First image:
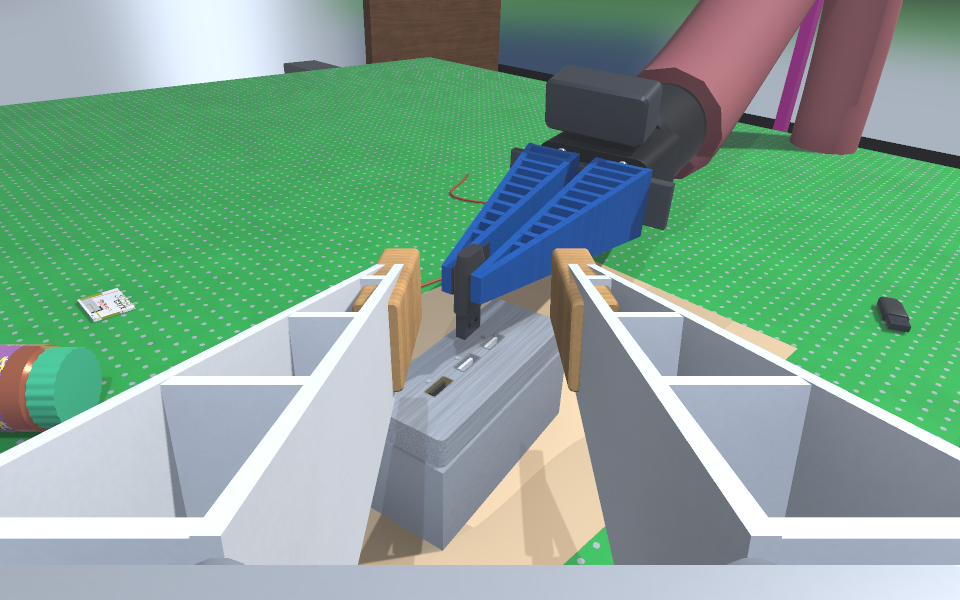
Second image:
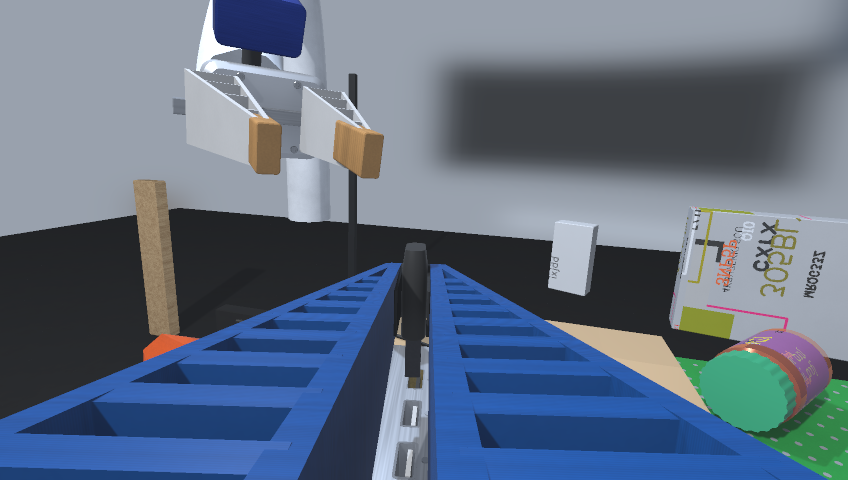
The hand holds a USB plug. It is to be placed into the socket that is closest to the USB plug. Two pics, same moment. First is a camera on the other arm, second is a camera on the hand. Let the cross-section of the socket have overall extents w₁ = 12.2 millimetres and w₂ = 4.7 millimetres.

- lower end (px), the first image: (468, 331)
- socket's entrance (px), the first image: (467, 362)
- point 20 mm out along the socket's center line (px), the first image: (468, 322)
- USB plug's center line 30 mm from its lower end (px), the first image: (469, 268)
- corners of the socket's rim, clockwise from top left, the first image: (454, 367), (470, 353), (479, 357), (463, 371)
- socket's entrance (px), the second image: (411, 413)
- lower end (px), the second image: (413, 367)
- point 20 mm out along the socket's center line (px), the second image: (413, 354)
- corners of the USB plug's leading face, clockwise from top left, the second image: (406, 358), (420, 359), (420, 378), (404, 377)
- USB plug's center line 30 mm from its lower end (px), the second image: (415, 272)
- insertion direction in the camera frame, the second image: [-0.04, 0.98, 0.22]
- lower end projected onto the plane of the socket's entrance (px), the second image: (411, 413)
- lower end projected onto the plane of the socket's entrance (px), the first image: (467, 362)
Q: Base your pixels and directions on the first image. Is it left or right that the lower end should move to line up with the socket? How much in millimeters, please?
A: 0.0 mm
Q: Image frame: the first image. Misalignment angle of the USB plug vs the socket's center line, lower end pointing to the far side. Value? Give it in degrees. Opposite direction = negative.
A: 2.3
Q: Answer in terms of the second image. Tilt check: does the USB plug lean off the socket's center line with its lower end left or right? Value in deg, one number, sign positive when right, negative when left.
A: 0.9
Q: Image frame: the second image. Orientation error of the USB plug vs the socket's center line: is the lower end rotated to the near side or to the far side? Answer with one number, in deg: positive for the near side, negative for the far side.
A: 2.2
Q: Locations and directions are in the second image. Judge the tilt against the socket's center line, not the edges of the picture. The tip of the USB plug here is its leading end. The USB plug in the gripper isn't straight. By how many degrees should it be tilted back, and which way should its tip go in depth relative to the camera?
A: 2.2°, tip away from the camera
